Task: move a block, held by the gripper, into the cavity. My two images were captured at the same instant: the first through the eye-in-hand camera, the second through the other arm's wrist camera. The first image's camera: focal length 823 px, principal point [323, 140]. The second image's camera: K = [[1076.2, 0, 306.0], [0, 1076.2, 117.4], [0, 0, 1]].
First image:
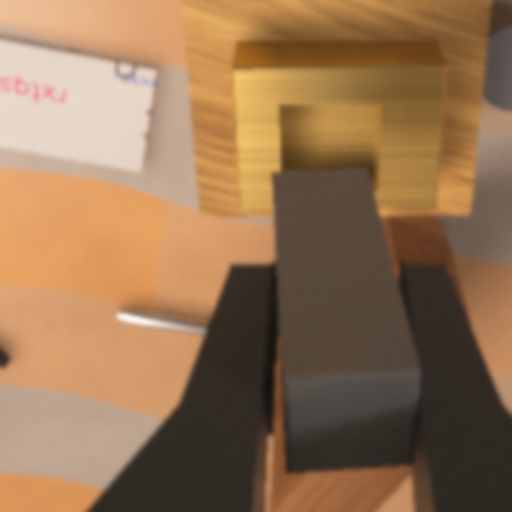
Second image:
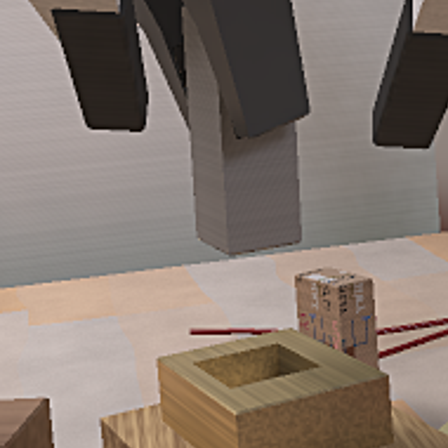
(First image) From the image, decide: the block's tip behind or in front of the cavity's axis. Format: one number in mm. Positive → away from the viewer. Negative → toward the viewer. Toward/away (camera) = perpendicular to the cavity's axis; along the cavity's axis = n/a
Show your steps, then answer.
The first image: tip at [319, 208], cavity at [329, 149]
The second image: tip at [248, 241], cavity at [255, 364]
Let g be the gap along the axis, d the offset away from the first image's camera, and s the offset to the right in the first image
s ≈ -2.9 mm
In the first image it looks 11.8 mm out along the axis: 0.48 g + 0.88 d + 0.01 s = 11.8
In the second image it looks 28.5 mm out along the axis: 0.95 g - 0.14 d - 0.28 s = 28.5
Solving: g = 28.8 mm, d = -2.3 mm
Answer: -2.3
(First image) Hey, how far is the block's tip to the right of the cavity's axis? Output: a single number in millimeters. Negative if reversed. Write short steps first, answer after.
Tip at [319, 208], cavity at [329, 149]
Gap along the axis ≈ 28.9 mm
Pushed straight in, it lands at [317, 141]
Its miss has a component of 12.2 px to the left
Scale that way ≈ 4.28 px/mm
Offset = 12.2 / 4.28 = 2.9 mm
Answer: -2.9
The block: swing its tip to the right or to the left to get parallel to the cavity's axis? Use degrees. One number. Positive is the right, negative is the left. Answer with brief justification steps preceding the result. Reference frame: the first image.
Tip at [319, 208]
50 mm back along its center line: [346, 390]
If it were straight, that would be at [325, 390]
The difference has a component of 20.7 px to the right
At about 6.75 px/mm, that's 20.7 / 6.75 = 3.1 mm
Its back end leans asin(3.1 / 50) = 4° that way, so its tip points to the left
Answer: 4
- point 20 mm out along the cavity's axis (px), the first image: [332, 194]
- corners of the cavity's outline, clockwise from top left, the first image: [278, 105], [381, 104], [378, 191], [281, 192]
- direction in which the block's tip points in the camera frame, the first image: [-0.08, -0.47, 0.88]
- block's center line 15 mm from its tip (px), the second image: [245, 180]
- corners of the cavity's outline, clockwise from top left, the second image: [191, 362], [277, 343], [322, 366], [230, 388]
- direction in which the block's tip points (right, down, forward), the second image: [0.05, 0.99, 0.15]
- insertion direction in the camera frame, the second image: [0.07, 0.99, 0.09]
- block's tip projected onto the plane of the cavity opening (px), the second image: [258, 359]
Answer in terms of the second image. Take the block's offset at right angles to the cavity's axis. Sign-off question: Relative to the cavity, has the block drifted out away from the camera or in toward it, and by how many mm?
Out away from the camera, 3.5 mm
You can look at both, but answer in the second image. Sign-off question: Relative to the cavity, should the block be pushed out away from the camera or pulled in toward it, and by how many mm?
In toward the camera, 3.5 mm
